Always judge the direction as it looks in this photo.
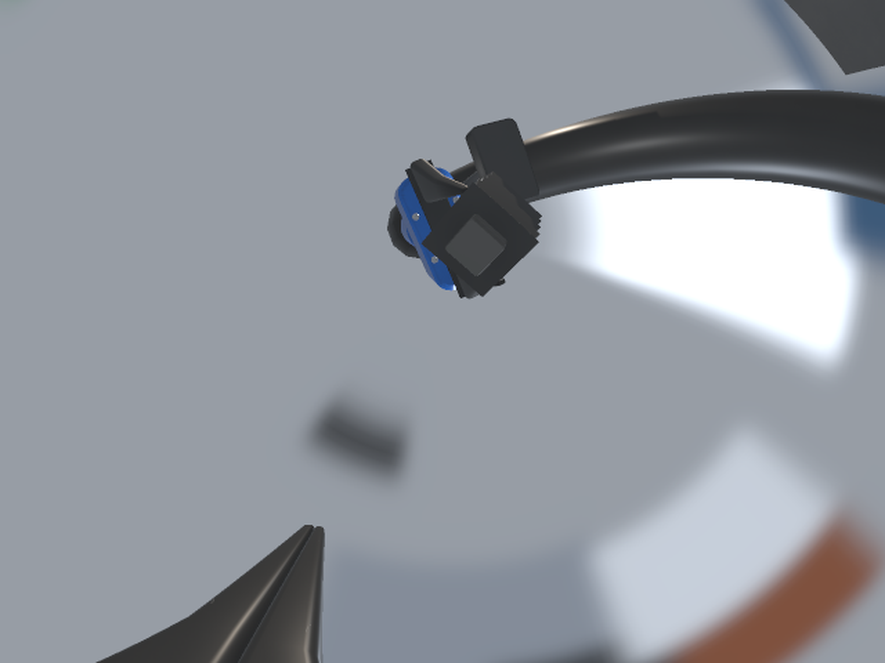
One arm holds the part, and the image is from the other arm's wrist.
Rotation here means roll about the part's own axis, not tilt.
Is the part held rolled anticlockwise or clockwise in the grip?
anticlockwise
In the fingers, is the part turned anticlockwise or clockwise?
anticlockwise
